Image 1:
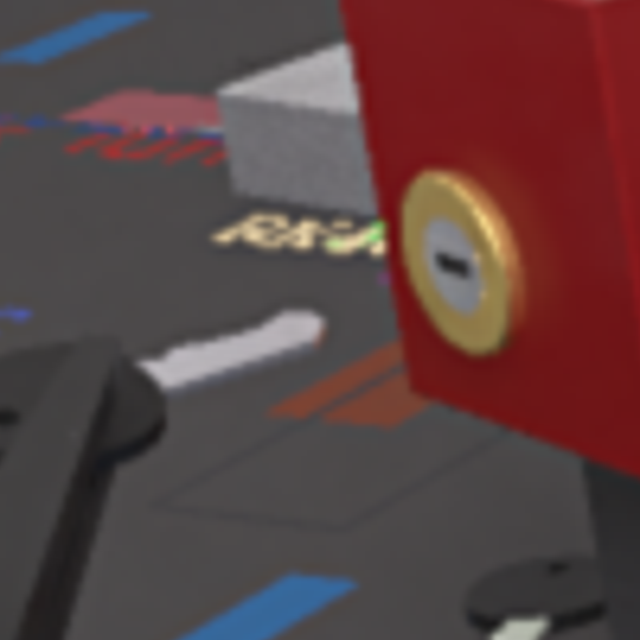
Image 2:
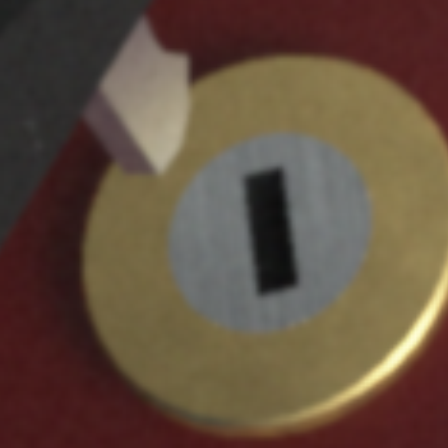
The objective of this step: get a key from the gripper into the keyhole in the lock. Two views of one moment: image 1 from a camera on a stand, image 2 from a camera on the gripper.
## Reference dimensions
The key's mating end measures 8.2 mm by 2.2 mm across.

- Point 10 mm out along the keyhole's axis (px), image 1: (392, 285)
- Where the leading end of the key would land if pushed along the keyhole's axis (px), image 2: (240, 239)
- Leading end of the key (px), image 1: (318, 324)
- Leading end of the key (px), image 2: (167, 127)
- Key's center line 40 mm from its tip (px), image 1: (56, 410)
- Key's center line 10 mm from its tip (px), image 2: (129, 67)

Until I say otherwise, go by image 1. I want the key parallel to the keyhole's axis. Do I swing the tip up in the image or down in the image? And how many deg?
0°
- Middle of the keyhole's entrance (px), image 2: (270, 230)
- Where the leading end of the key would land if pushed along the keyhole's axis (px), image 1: (456, 279)
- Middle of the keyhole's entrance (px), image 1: (453, 265)
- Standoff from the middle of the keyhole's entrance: 22.3 mm
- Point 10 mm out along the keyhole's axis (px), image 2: (241, 183)

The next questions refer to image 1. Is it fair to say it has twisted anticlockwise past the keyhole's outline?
No
